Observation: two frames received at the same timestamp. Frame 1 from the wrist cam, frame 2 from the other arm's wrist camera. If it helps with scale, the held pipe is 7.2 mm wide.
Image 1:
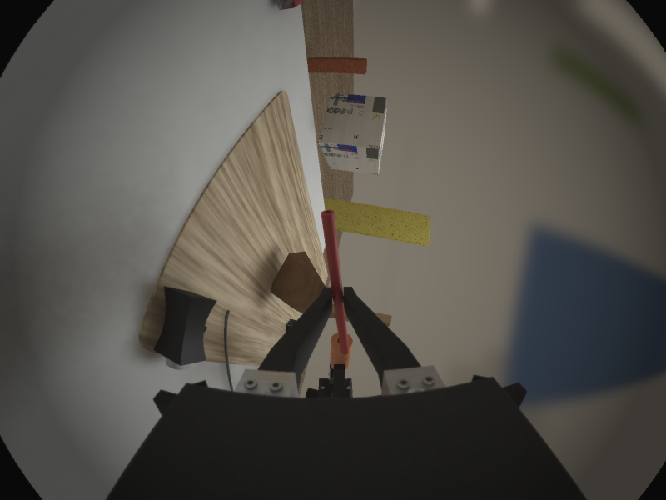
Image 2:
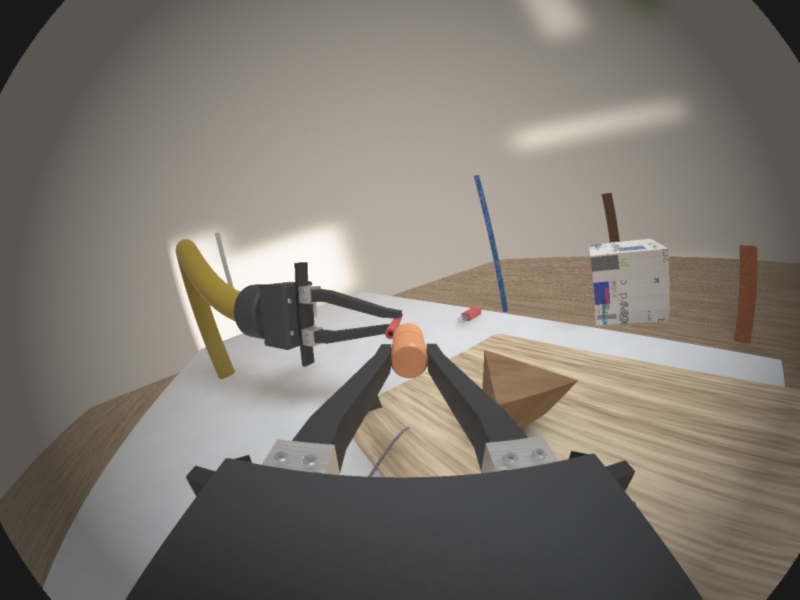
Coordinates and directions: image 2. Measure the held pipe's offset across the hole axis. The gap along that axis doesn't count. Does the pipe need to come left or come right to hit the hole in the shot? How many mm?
Right, 12.1 mm

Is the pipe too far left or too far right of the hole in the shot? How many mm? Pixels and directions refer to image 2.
Left, 12.1 mm

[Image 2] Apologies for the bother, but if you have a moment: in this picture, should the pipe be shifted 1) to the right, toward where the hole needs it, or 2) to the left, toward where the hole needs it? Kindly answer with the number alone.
1

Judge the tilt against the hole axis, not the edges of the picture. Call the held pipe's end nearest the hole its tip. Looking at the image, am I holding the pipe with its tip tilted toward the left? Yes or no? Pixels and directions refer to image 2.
Yes

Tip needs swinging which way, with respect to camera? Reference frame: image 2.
Away from the camera.

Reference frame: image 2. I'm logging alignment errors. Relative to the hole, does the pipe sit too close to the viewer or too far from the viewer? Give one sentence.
It sits too close to the viewer.

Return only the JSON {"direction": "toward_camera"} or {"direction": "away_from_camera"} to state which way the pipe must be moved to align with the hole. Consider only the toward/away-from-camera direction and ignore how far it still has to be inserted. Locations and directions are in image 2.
{"direction": "away_from_camera"}

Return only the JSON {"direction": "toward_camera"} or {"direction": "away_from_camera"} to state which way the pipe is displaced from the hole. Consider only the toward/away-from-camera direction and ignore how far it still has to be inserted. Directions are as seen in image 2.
{"direction": "toward_camera"}
